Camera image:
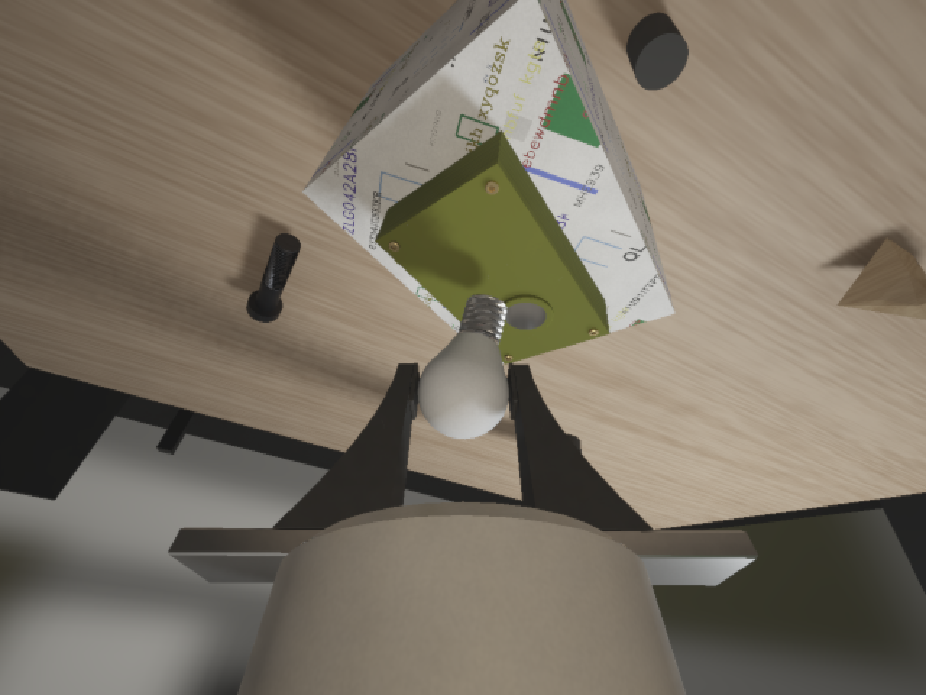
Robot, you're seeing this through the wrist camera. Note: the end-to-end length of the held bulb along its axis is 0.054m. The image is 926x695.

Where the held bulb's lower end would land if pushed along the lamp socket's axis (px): [489, 289]
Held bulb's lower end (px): [487, 304]
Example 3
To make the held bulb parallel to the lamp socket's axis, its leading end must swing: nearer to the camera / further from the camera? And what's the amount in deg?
Further, 14°
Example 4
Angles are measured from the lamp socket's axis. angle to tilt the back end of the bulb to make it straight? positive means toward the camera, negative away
+14°
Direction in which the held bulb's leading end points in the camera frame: [0.26, -0.90, 0.35]
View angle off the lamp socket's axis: 49°
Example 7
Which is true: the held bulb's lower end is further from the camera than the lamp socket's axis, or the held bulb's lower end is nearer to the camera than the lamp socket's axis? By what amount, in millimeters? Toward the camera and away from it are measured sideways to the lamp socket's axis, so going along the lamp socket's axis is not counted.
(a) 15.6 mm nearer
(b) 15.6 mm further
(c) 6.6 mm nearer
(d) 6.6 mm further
a
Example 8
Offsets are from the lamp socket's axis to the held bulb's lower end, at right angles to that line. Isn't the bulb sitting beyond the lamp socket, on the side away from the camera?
No
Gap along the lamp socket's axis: 8.3 mm
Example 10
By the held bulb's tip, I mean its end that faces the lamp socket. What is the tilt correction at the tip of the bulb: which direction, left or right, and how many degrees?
Left, 9°
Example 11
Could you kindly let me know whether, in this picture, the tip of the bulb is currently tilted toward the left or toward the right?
The tip is tilted toward the right.
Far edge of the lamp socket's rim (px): [523, 329]
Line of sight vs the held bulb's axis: 62°
